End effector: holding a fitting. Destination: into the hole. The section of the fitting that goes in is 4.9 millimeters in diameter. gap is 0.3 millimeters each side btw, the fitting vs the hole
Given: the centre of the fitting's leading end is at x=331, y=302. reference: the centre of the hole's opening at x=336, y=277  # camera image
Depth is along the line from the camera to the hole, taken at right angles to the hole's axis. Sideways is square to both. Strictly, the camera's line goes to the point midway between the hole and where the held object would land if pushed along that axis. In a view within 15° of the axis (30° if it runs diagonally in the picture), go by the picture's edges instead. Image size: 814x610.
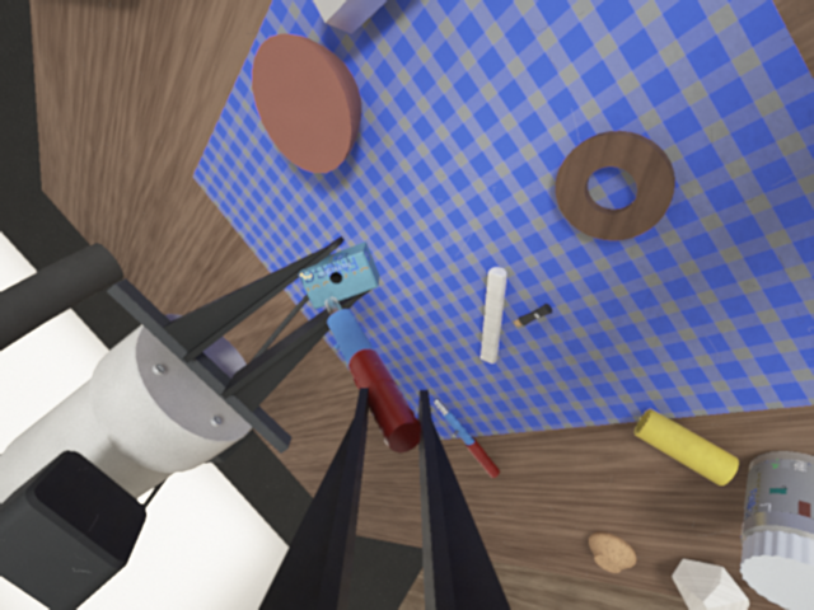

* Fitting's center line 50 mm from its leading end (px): x=367, y=368
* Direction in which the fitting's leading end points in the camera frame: [-0.36, -0.40, 0.84]
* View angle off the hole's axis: 21°
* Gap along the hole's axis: 13.5 mm
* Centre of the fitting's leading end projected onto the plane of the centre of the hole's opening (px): x=335, y=289
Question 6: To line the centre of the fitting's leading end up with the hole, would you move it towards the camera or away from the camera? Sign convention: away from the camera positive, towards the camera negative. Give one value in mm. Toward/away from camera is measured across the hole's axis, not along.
-5.0
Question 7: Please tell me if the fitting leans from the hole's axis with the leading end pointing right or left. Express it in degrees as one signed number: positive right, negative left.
-20
